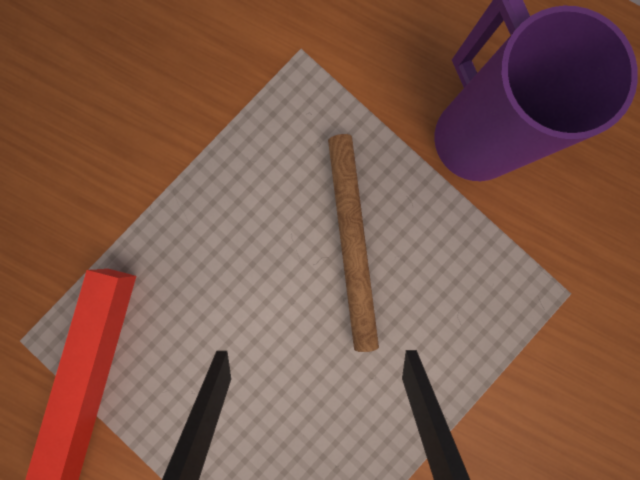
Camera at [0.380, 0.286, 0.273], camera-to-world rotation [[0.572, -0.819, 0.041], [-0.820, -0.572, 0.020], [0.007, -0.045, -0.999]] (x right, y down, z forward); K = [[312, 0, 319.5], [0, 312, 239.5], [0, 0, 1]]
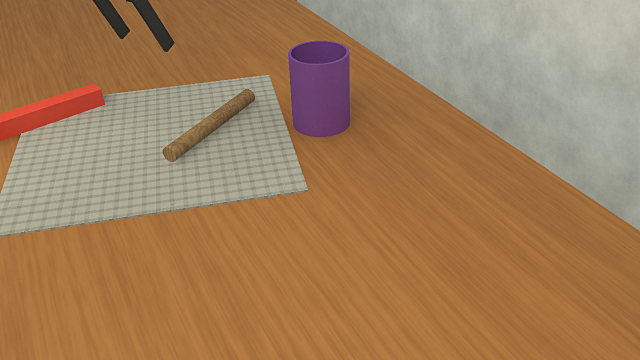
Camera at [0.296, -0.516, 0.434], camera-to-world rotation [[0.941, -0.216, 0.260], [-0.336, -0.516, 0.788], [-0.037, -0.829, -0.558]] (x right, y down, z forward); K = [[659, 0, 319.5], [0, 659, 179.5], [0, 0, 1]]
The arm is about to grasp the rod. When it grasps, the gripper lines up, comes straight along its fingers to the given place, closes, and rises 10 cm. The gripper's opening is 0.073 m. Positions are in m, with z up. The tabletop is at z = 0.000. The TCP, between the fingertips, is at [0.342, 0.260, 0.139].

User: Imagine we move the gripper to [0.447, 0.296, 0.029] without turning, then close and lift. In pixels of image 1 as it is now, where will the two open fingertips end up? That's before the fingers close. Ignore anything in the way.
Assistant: [308, 177] and [401, 177]

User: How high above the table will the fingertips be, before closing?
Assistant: 0.029 m

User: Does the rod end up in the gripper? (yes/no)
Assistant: no
